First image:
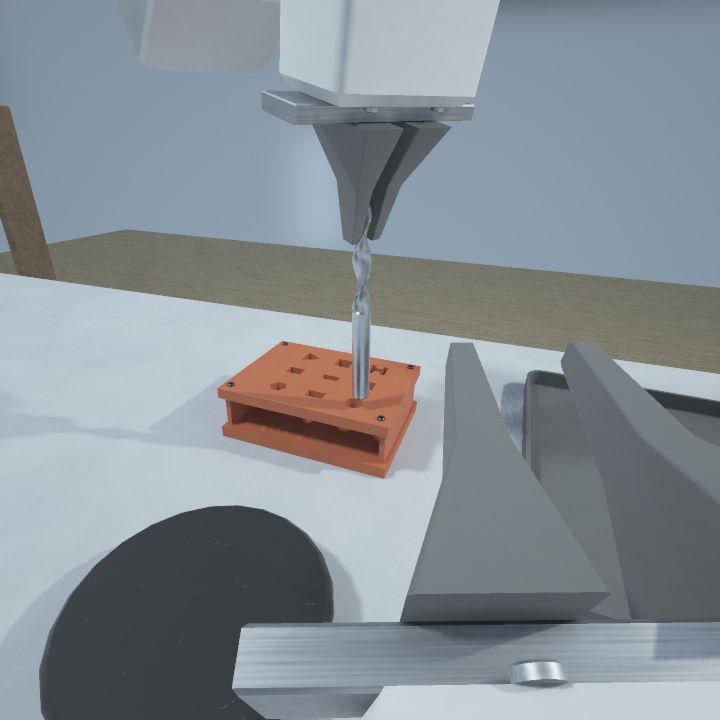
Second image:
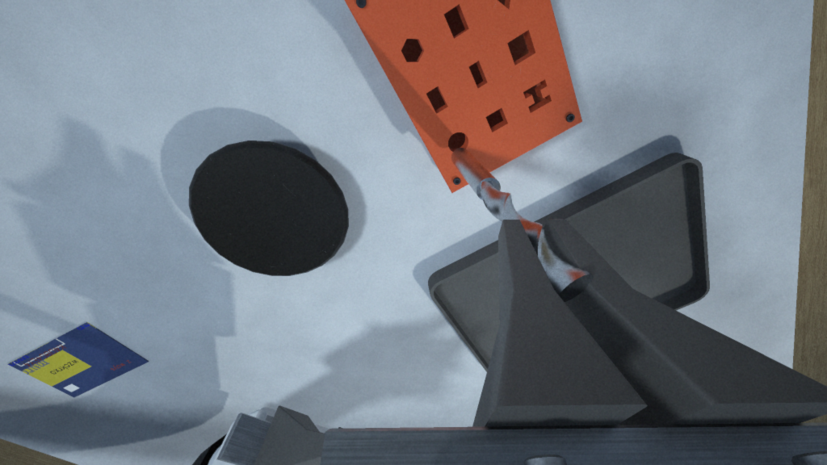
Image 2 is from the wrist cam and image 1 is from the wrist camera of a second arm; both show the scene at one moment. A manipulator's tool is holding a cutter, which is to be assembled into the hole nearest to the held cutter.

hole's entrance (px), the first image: (354, 402)
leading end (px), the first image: (360, 396)
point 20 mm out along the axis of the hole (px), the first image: (355, 370)
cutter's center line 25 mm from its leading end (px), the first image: (361, 352)
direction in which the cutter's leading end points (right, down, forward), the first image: [-0.01, 0.92, 0.39]
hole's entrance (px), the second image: (458, 142)
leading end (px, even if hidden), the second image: (459, 156)
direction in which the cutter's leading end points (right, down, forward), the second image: [-0.10, -0.47, 0.88]
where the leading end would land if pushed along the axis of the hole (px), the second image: (457, 152)
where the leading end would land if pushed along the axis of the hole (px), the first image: (360, 406)
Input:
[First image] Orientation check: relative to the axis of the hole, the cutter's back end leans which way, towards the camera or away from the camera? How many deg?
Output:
2° away
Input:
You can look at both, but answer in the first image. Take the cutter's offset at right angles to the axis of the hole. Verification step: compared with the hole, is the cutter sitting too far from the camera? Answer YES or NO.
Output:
NO
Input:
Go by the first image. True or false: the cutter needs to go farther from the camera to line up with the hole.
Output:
True
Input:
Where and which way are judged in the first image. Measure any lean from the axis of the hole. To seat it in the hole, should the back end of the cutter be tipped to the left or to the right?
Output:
right
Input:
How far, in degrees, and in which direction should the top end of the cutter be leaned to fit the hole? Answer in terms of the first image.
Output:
2° to the right
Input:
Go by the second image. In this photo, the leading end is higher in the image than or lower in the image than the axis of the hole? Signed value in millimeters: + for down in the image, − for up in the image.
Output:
+5.1
